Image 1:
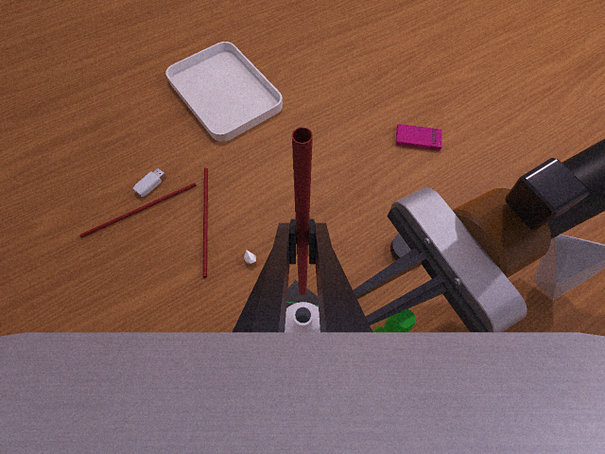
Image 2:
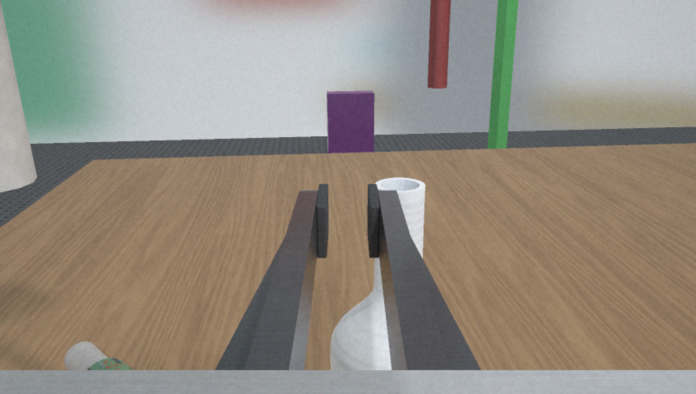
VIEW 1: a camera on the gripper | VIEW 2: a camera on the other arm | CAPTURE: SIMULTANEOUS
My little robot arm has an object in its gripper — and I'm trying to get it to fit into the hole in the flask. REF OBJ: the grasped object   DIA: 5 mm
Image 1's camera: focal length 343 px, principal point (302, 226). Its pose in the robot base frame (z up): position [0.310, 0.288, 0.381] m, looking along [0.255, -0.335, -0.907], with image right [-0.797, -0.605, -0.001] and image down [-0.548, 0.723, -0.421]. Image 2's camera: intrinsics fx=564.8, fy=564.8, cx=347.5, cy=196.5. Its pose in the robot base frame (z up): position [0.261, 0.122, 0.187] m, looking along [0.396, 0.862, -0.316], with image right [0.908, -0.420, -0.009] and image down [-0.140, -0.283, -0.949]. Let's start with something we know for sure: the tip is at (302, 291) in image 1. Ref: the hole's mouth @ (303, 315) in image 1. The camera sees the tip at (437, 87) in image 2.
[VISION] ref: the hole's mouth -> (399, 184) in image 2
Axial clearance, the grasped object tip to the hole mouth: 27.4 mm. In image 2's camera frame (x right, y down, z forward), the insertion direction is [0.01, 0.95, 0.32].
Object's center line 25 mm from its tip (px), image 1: (302, 280)
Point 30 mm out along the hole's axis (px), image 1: (303, 305)
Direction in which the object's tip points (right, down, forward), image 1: [0.00, 0.42, 0.91]
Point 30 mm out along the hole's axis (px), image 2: (402, 75)
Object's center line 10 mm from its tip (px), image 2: (438, 46)
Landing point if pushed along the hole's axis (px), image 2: (433, 189)
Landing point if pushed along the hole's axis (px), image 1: (302, 301)
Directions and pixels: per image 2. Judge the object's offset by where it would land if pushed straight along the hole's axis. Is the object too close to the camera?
Yes.
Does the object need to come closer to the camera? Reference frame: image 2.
No.
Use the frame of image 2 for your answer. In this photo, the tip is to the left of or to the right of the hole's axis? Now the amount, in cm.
0.9 cm right
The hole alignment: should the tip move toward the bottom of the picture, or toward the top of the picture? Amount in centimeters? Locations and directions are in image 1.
1.0 cm down
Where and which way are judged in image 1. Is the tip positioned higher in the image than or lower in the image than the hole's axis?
Higher
